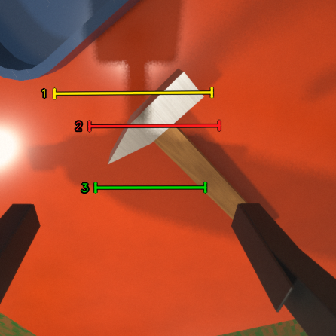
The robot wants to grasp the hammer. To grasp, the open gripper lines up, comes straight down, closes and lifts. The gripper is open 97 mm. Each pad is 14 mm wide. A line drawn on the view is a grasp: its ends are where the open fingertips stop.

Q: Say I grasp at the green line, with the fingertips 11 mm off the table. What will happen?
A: A finger hits the hammer on the way in.
